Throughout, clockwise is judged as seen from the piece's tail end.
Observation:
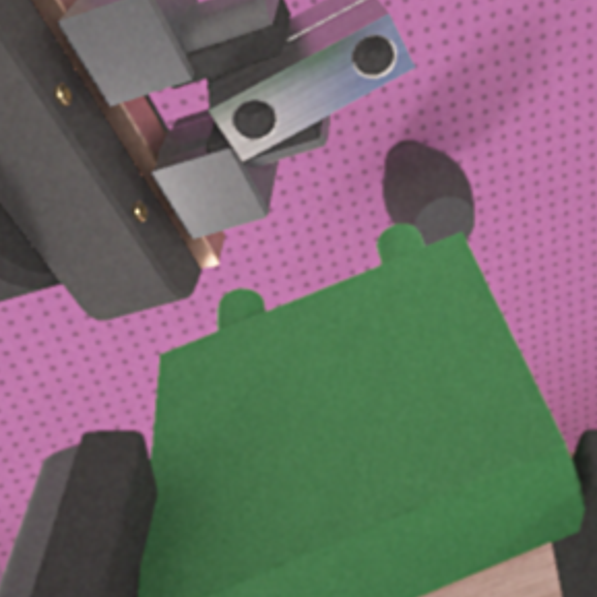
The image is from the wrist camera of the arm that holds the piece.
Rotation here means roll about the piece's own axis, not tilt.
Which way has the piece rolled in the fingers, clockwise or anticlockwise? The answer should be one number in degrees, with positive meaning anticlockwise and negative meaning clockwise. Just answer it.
+22
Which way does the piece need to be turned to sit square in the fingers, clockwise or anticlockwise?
Clockwise
